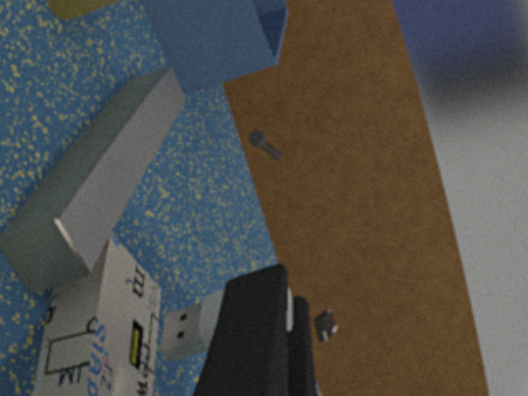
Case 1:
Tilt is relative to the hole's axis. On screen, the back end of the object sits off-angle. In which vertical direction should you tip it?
Down

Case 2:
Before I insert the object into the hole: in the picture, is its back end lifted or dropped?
Lifted

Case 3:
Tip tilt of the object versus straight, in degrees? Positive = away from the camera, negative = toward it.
+3.8°

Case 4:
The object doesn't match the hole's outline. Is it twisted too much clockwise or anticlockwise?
clockwise
